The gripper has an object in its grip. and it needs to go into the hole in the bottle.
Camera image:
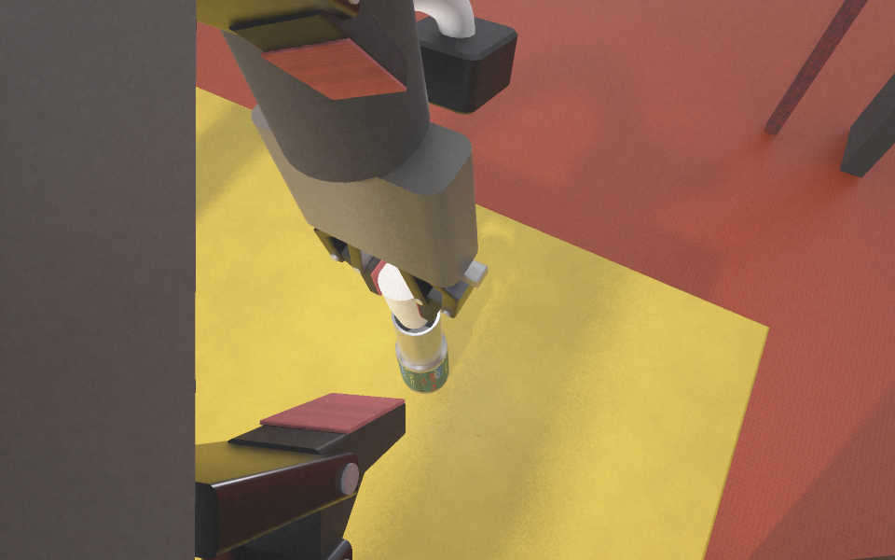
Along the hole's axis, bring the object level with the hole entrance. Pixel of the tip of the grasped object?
[414, 314]
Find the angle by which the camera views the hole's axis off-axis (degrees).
28 degrees
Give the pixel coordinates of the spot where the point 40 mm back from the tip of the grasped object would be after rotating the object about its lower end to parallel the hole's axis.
[408, 279]
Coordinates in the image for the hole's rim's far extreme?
[412, 294]
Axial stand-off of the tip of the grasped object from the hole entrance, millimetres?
1 mm
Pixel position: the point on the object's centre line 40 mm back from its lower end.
[404, 281]
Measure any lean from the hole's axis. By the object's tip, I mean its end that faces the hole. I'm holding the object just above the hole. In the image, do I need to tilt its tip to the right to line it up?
No
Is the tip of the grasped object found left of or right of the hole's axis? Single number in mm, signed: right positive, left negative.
-1
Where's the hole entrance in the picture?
[415, 313]
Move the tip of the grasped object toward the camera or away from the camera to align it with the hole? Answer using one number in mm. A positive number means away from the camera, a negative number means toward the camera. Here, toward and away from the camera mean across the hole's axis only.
1
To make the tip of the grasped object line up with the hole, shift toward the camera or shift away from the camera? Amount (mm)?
away, 1 mm
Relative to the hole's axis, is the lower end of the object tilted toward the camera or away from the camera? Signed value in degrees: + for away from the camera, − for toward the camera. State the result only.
1
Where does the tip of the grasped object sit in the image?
[414, 314]
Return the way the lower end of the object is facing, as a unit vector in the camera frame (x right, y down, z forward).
[0.08, 0.49, 0.87]
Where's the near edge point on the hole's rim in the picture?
[419, 332]
